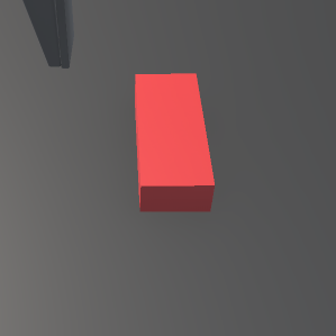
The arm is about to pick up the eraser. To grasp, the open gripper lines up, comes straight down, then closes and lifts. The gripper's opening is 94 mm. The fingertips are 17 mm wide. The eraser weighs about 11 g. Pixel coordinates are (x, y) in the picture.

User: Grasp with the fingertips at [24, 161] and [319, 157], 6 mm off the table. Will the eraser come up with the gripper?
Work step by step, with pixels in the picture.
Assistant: Way in: clear.
The fingers overlap it by 6 mm from their tips.
Width at the pads: 21 mm
Once gripped, the pads press on it head-on.
Weight: about 11 g
Center of mass: [170, 137], 10 mm horizontally from the middle of where it's gripped
The pads can hold that.
Answer: Yes
